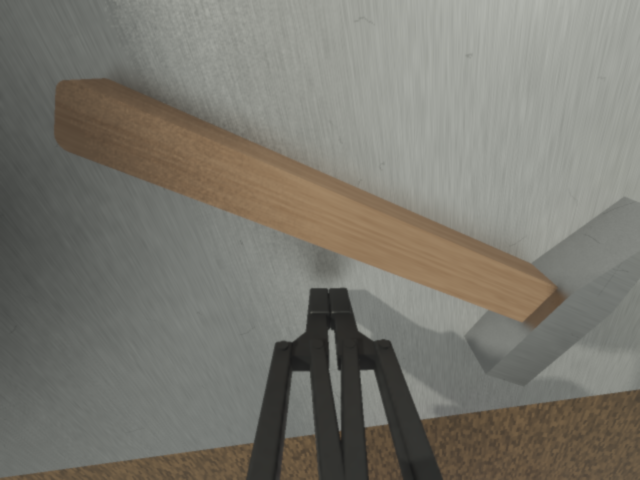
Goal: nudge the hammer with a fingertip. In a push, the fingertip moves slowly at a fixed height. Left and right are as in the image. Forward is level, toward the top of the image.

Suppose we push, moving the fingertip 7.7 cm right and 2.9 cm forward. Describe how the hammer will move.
It slides, and turns clockwise by about 25° (seen from above).

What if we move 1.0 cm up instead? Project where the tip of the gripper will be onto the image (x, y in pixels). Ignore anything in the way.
[329, 308]
